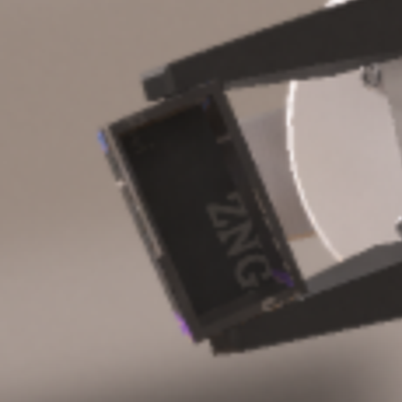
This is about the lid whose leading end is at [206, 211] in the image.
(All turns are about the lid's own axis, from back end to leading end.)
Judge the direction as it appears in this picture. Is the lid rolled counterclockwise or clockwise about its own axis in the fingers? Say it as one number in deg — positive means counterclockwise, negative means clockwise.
+8.6

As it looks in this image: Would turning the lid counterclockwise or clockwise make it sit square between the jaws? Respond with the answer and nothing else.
clockwise

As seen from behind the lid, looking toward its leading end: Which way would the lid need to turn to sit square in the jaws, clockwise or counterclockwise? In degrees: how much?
8.6° counterclockwise
